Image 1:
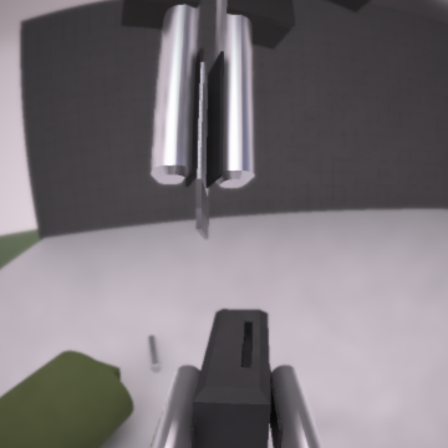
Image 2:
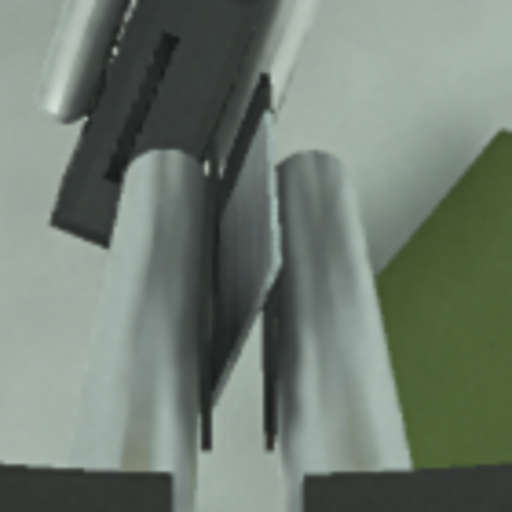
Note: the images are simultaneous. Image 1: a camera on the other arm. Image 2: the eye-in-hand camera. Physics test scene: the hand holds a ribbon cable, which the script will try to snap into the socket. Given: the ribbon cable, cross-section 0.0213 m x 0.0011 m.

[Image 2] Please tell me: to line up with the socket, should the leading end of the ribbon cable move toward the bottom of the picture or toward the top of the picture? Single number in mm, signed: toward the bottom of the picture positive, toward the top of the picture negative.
-2.5
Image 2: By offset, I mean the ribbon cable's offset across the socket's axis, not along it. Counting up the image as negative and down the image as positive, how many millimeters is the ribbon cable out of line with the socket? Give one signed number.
+2.5 mm
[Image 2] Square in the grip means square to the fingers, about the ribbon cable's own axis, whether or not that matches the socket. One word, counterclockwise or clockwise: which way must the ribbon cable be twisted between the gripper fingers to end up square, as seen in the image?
counterclockwise
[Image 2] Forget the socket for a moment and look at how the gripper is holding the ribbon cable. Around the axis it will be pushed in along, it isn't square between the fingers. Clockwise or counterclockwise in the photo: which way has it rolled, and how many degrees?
clockwise, 19 degrees
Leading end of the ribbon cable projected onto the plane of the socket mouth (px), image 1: [208, 343]
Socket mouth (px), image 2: [140, 108]
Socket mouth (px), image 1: [247, 341]
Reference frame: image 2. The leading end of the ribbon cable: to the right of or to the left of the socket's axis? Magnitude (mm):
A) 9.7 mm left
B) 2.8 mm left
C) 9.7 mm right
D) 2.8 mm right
C
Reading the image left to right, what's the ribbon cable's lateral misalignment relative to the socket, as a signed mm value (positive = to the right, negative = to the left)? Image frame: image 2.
+9.7 mm
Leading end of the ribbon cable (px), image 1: [203, 234]
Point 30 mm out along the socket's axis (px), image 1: [247, 224]
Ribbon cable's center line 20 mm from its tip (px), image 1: [204, 149]
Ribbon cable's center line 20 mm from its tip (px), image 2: [232, 249]
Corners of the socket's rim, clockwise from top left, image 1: [245, 320], [252, 321], [250, 366], [241, 366]
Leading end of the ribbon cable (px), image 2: [234, 154]
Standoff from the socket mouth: 28.0 mm
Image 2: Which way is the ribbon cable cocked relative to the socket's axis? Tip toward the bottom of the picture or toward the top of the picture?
Up
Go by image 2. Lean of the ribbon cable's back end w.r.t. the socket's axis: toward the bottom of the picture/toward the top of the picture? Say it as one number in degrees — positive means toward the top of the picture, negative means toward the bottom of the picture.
-19
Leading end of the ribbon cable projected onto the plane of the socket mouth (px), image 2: [210, 125]
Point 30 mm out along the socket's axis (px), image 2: [148, 136]
